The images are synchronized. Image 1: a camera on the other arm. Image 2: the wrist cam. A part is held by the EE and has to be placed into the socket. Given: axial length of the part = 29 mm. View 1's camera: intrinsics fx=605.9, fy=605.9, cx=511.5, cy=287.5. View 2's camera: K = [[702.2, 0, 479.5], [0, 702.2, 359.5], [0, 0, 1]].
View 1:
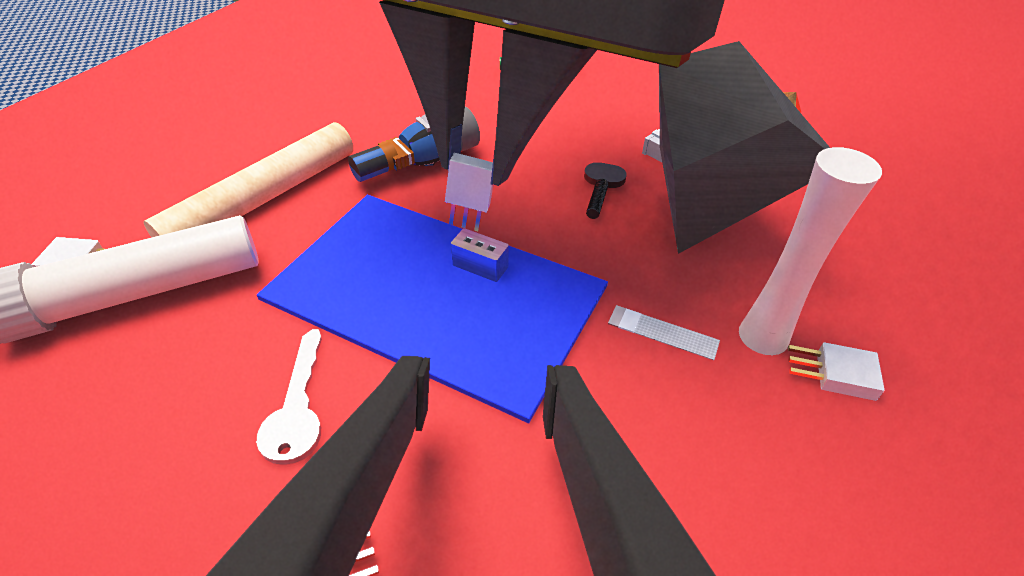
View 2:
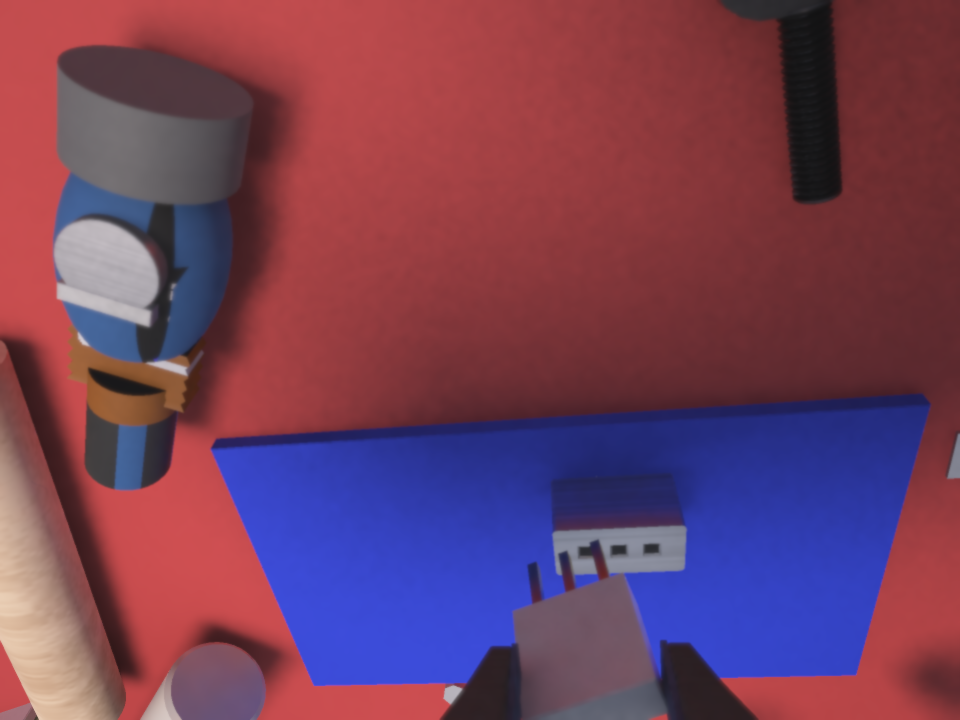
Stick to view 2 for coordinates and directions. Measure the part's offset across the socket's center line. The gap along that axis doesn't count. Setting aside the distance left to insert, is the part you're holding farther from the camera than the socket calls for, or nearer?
Nearer

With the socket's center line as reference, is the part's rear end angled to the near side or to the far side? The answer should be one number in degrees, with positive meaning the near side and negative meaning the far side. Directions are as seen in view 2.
+9

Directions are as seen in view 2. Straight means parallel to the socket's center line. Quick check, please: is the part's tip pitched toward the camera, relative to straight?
No

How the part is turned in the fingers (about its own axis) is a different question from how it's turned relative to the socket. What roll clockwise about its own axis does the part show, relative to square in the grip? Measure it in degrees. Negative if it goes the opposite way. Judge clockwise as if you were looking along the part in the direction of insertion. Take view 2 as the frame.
-17

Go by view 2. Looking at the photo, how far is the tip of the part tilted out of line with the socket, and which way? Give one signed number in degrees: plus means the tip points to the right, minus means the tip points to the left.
-6°

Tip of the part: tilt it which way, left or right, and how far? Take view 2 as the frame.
6° to the right

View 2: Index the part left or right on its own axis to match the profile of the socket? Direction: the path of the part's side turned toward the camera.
right

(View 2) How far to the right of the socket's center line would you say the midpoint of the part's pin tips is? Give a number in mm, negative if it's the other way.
-8.5

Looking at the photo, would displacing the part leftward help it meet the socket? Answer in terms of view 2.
No

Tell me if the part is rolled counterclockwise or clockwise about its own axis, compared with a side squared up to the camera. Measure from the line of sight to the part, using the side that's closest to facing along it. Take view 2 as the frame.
counterclockwise
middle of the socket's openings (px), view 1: [479, 243]
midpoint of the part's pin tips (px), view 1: [463, 226]
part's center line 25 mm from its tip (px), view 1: [472, 170]
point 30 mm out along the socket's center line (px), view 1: [477, 180]
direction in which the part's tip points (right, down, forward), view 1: [-0.18, 0.74, 0.64]
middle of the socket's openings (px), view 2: [619, 551]
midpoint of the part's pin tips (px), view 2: [564, 555]
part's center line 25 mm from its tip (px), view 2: [591, 690]
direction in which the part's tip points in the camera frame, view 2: [-0.02, -0.40, 0.92]
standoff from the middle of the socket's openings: 3.0 mm
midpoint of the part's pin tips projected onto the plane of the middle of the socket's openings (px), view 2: [563, 540]
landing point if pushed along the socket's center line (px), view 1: [464, 232]

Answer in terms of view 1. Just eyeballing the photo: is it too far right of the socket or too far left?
It's too far left.

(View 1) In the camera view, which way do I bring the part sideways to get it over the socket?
To the right
